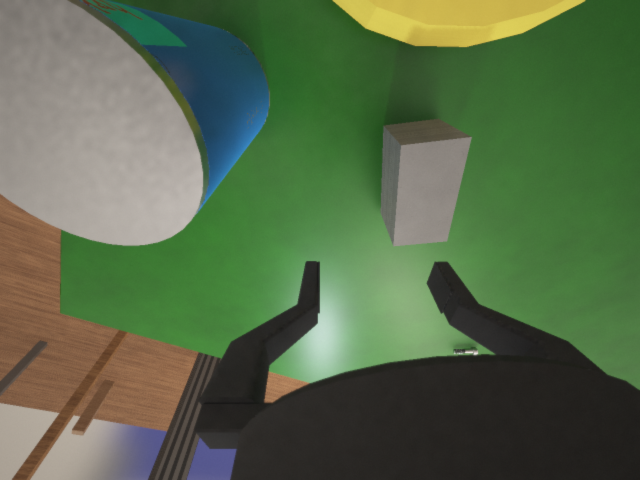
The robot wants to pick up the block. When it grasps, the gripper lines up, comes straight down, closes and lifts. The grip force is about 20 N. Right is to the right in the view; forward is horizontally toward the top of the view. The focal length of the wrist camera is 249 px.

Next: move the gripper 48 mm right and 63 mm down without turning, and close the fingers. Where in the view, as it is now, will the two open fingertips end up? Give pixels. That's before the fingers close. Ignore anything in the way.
[396, 201] and [471, 202]

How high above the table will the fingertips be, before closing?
51 mm

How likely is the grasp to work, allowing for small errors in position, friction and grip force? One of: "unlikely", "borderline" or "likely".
unlikely
